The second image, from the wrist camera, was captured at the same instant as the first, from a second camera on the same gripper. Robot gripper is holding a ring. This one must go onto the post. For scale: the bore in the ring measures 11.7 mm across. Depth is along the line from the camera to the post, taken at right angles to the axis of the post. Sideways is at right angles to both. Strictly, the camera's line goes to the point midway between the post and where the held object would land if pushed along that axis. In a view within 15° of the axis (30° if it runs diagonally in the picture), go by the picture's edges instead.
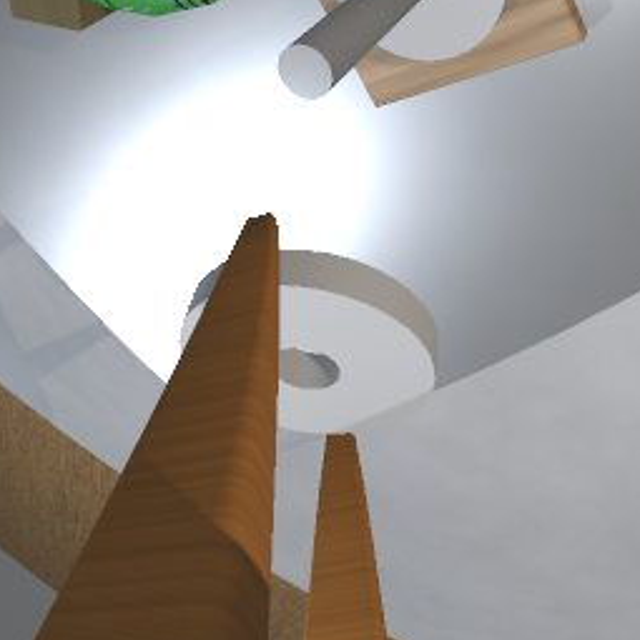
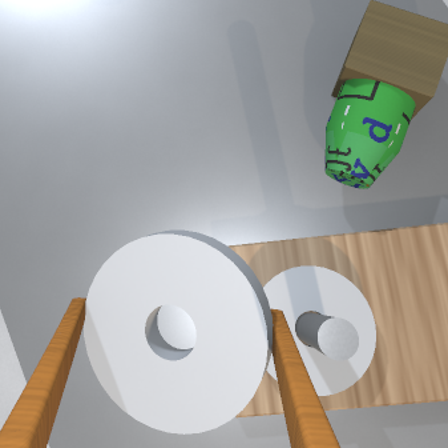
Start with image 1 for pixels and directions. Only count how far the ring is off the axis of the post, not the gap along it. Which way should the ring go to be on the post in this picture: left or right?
left

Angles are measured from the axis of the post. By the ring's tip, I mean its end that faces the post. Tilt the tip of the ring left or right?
Right

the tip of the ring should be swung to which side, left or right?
right

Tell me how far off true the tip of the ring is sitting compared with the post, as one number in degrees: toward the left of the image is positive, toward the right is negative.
18°

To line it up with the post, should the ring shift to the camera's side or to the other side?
the camera's side

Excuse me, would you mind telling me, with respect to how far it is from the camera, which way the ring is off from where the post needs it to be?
Too far from the camera
